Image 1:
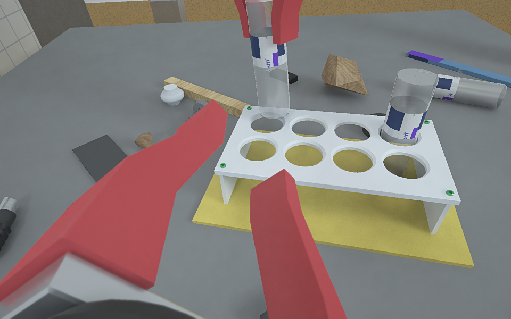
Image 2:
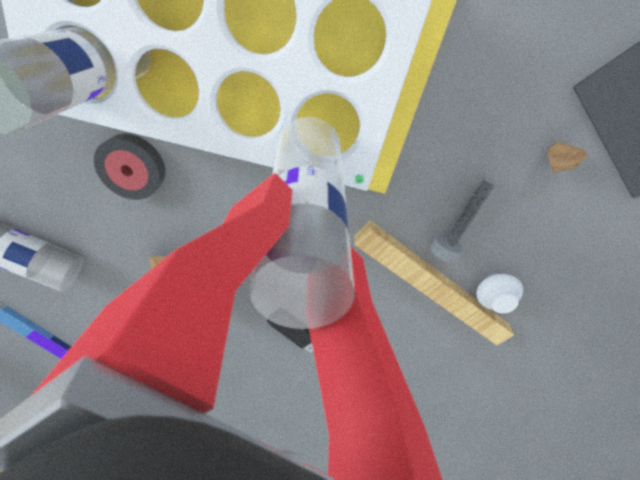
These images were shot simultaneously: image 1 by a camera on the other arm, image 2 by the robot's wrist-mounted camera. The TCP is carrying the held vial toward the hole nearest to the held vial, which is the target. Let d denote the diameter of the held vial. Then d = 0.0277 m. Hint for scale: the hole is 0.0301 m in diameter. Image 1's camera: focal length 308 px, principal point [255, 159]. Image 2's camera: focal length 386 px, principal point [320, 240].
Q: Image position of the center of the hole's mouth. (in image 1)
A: [266, 122]

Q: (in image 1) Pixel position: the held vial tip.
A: [274, 111]

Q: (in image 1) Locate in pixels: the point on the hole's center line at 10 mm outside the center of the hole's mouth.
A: [266, 112]

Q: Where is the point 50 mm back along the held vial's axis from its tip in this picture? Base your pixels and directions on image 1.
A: [269, 56]

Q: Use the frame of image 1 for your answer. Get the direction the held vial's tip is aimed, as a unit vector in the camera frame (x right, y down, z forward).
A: [0.12, 0.80, 0.59]

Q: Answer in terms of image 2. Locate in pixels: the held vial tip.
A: [309, 146]

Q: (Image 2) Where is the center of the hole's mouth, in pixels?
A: [327, 128]

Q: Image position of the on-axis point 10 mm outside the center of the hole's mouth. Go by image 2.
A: [326, 135]

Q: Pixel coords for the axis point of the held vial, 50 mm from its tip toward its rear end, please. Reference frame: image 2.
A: [306, 206]

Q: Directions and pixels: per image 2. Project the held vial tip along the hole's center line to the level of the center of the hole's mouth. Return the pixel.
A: [310, 141]

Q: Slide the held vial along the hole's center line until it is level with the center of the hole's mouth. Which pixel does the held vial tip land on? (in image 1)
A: [274, 117]

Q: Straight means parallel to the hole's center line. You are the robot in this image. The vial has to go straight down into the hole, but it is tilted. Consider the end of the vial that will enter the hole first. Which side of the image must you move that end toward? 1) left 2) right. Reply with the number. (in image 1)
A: 1

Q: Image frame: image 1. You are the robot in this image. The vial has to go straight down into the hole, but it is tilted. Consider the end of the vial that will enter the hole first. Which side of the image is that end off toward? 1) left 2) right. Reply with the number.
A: 2

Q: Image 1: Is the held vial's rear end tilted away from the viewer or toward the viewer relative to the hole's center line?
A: Away

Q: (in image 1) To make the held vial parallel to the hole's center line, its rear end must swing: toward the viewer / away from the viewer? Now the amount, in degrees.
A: Toward, 4 degrees

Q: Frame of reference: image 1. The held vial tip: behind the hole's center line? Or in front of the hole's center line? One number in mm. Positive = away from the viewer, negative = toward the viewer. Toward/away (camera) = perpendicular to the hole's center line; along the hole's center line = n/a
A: 7
